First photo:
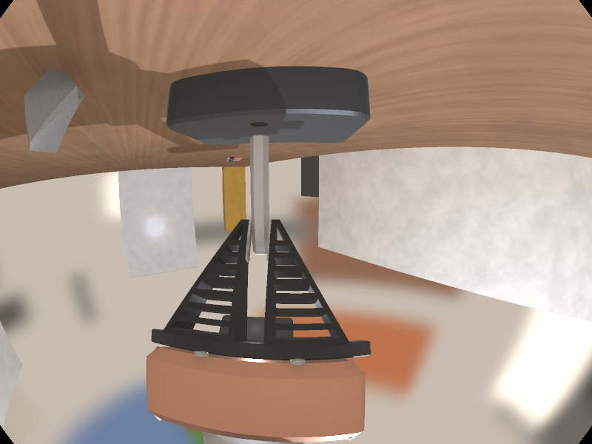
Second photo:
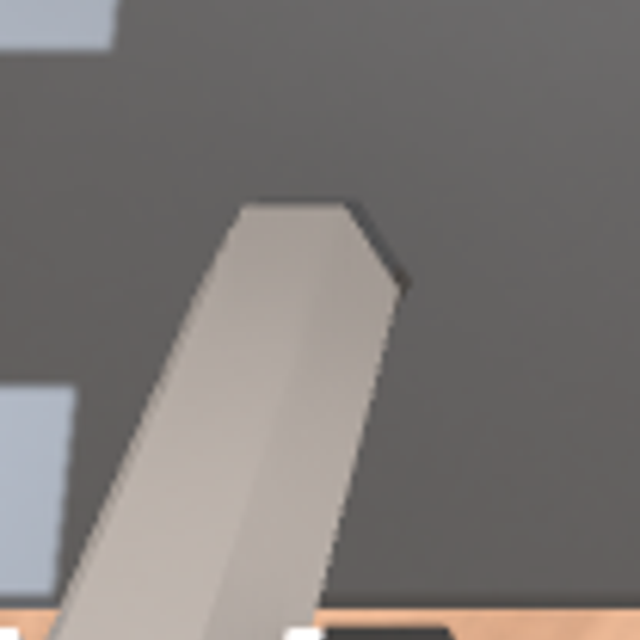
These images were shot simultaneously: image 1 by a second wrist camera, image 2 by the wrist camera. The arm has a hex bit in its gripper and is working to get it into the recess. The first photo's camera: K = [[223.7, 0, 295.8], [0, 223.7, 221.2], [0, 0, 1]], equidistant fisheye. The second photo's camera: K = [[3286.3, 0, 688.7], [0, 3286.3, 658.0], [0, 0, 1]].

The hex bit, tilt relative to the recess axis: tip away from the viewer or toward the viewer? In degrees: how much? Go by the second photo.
Away, 1 degree

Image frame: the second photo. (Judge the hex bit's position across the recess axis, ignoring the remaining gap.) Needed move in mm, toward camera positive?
-2 mm

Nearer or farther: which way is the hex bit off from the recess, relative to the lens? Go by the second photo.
Nearer
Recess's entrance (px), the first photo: [259, 124]
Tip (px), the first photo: [259, 135]
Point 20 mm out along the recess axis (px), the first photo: [258, 168]
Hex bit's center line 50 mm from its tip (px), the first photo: [261, 243]
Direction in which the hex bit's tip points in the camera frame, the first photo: [0.00, -0.98, -0.19]
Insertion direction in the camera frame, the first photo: [0.00, -0.99, -0.17]
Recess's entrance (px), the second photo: [313, 282]
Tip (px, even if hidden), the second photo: [299, 286]
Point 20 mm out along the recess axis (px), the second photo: [259, 453]
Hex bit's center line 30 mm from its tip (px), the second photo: [204, 560]
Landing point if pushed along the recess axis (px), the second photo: [312, 247]
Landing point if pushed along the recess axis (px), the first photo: [259, 125]
